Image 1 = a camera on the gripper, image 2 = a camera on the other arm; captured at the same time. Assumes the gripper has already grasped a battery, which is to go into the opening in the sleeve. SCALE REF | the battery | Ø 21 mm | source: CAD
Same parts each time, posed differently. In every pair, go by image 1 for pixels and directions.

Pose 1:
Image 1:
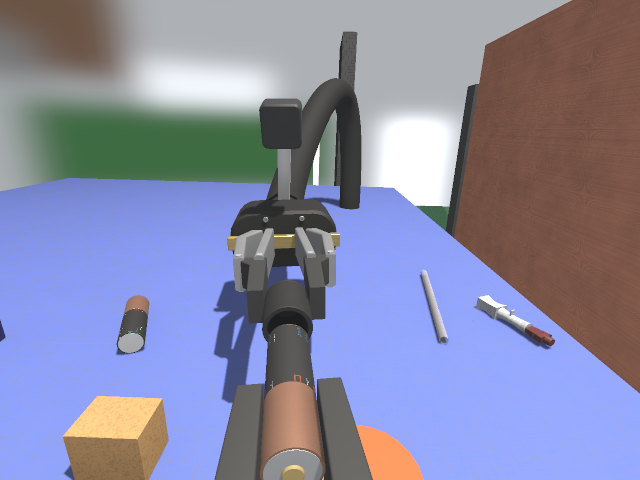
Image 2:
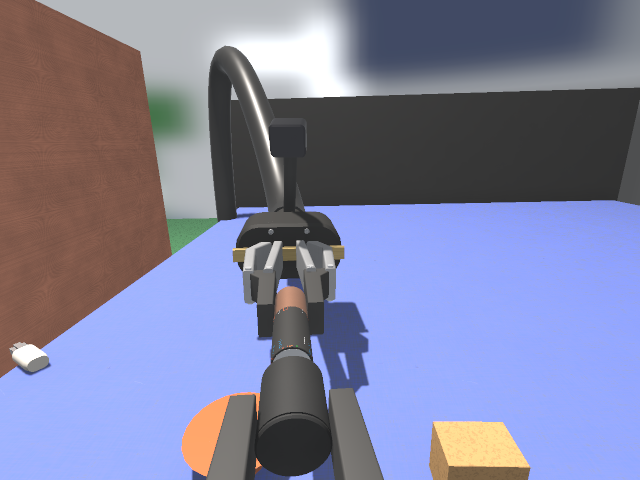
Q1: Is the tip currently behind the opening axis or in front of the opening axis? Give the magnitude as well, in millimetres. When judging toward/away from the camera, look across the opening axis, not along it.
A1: 0.0 mm

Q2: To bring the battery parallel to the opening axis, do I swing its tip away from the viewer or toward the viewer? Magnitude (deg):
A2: 0 deg

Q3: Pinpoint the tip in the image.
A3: [288, 341]

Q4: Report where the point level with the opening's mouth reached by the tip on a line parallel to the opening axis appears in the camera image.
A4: [287, 329]

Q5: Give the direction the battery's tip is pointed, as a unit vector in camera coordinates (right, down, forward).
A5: [-0.11, -0.31, 0.94]

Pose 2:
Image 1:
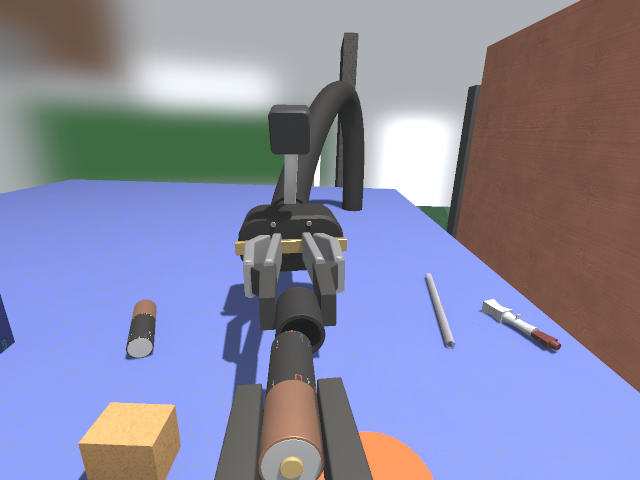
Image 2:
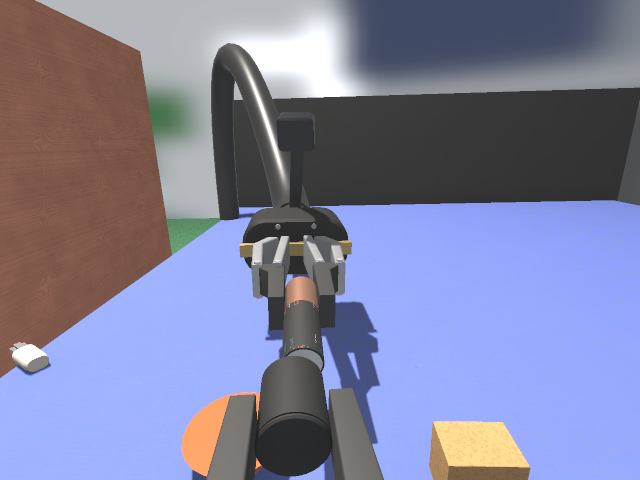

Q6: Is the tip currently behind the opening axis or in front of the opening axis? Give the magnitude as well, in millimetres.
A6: in front, 0.5 mm

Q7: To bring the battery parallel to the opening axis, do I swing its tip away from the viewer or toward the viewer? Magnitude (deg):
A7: toward, 6 deg

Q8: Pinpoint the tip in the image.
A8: [291, 348]

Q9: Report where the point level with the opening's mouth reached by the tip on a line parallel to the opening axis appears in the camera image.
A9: [290, 336]

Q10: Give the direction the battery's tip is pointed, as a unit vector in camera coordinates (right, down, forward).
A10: [-0.08, -0.21, 0.97]

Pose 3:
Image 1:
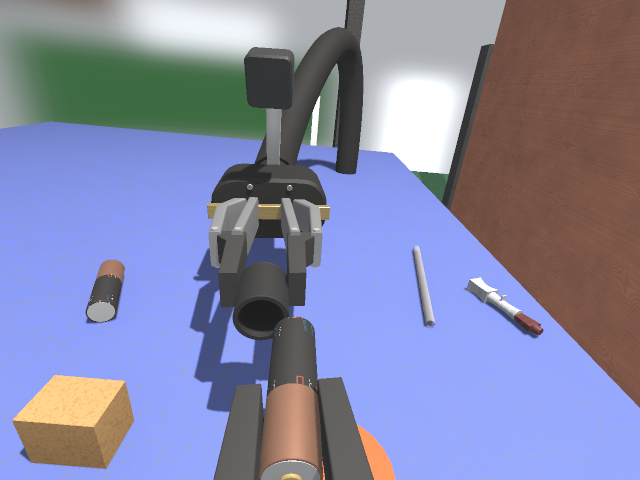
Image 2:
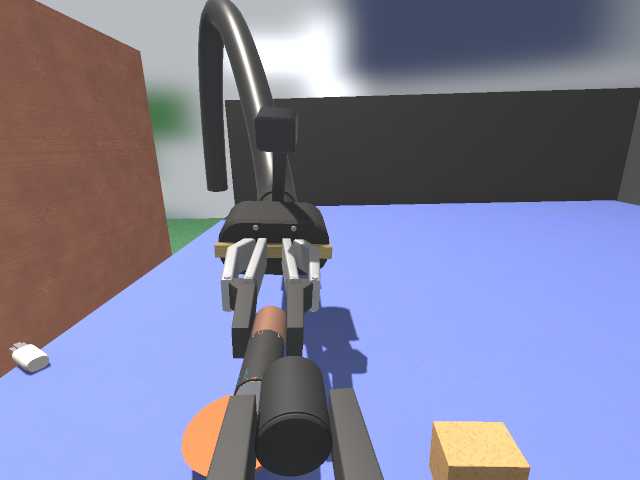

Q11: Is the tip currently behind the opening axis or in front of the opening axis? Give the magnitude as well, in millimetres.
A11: behind, 8.4 mm

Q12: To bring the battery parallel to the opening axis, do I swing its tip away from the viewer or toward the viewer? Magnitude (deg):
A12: 0 deg

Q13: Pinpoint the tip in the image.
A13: [294, 332]

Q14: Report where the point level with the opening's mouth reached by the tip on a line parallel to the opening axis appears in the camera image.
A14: [294, 331]

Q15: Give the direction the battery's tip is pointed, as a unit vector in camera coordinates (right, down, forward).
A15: [-0.05, -0.42, 0.91]

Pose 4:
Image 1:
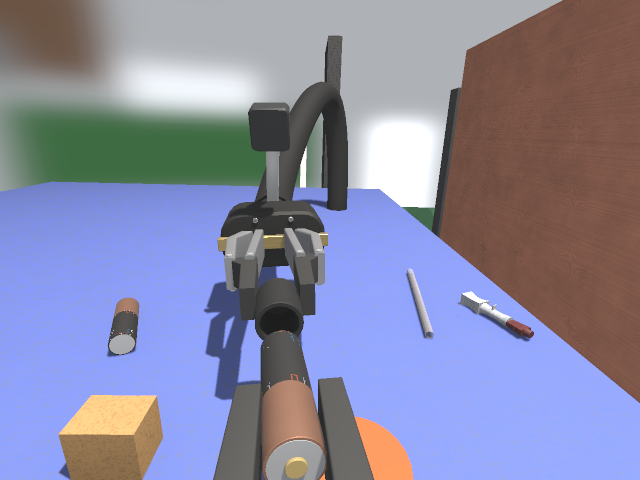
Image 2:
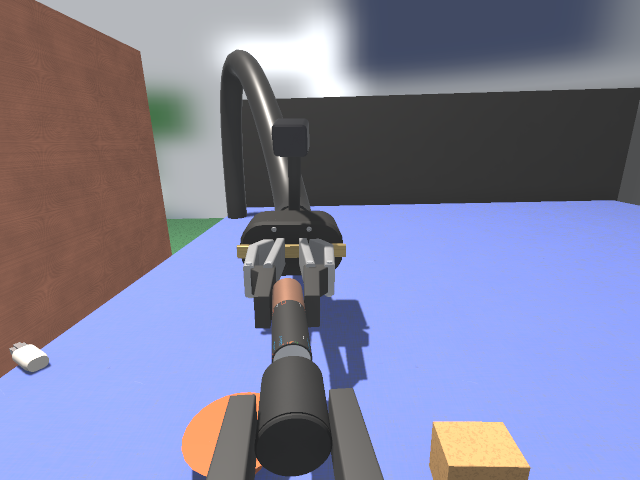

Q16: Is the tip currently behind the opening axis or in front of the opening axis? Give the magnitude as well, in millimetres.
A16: behind, 2.7 mm

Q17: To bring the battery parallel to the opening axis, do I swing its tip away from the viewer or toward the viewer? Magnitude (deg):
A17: toward, 5 deg

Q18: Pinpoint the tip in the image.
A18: [280, 348]

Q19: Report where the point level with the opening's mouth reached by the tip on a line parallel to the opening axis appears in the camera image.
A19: [279, 328]

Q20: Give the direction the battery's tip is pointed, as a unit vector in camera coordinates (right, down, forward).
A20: [-0.18, -0.21, 0.96]
